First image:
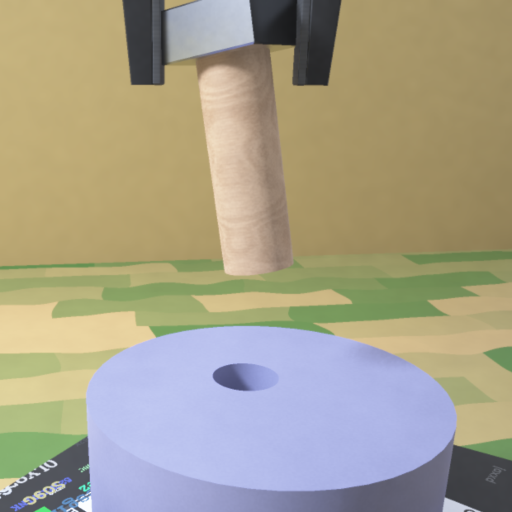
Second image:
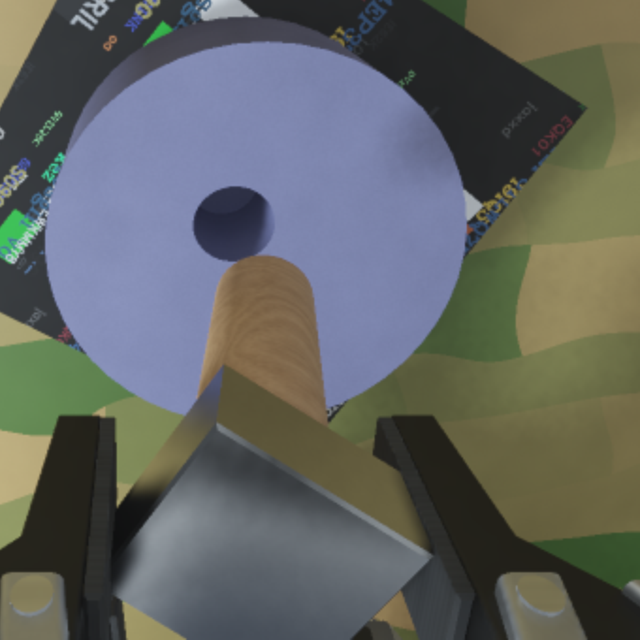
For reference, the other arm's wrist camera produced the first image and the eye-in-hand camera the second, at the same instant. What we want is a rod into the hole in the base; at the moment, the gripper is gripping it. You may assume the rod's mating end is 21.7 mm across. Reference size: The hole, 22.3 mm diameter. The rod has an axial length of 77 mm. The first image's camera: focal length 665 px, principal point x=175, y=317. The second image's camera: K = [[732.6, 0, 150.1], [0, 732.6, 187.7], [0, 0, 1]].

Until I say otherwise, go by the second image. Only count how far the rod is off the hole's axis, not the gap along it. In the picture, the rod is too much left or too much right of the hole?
Too much right
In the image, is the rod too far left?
No
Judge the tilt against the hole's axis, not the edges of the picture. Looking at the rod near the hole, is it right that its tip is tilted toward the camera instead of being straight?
No
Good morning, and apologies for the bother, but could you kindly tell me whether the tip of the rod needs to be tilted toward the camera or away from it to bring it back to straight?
Toward
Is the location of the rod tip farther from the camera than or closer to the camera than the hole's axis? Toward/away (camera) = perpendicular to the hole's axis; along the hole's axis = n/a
Farther
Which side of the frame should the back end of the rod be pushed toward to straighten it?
Right
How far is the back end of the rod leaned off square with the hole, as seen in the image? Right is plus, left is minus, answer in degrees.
-8°
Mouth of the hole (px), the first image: x=245, y=376
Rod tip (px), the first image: x=258, y=266
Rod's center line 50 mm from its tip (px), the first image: x=238, y=102
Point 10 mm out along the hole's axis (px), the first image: x=246, y=349
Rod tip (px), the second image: x=264, y=300
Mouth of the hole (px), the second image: x=233, y=224
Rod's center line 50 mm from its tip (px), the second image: x=259, y=437
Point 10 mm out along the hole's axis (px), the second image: x=238, y=240
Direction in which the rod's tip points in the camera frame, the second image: [0.16, -0.29, 0.94]
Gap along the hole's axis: 39 mm
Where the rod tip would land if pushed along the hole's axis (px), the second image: x=243, y=228
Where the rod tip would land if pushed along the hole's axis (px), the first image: x=253, y=378
